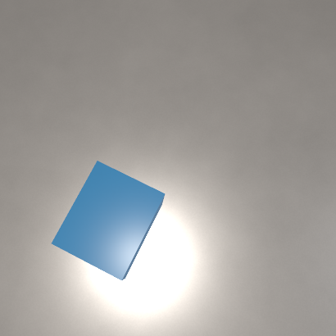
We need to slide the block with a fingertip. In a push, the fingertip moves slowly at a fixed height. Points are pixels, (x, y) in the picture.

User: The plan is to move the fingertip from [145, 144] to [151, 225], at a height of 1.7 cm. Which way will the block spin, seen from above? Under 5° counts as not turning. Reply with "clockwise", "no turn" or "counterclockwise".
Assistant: clockwise
